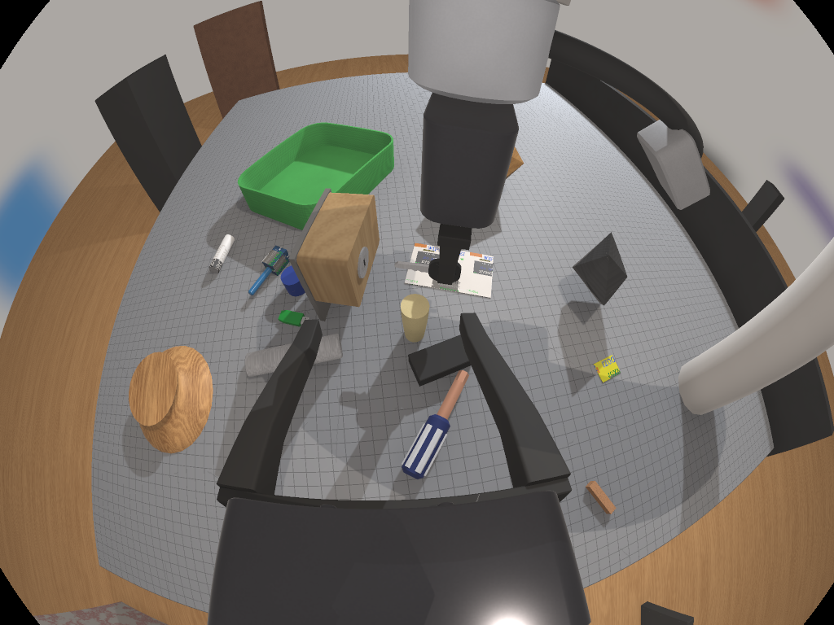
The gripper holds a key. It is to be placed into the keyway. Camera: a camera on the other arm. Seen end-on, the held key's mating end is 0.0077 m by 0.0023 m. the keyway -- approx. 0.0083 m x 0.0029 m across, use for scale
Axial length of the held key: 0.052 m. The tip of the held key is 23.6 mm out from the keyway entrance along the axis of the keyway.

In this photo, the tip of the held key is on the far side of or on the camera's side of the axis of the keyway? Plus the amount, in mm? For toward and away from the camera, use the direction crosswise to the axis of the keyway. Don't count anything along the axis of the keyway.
Hard to tell from this view: probably between 4 mm to the camera's side and 9 mm to the far side. A closer look or another angle would help.
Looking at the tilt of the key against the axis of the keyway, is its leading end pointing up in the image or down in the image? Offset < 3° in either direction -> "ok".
ok
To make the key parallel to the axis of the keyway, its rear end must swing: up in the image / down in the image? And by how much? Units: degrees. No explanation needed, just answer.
Down, 1°
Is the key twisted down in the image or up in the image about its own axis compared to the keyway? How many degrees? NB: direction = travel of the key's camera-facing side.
Unclear from this view: somewhere between 21° up and 27° down. I'd look again from closer, or from another side.
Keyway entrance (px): x=364, y=262
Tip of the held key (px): x=394, y=264
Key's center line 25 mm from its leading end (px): x=426, y=268
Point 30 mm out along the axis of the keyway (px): x=401, y=267
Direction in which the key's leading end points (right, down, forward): [-0.99, -0.13, 0.07]
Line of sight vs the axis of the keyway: 75°
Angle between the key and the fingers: 89°
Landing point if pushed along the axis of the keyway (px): x=365, y=261
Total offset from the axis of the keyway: 4 mm
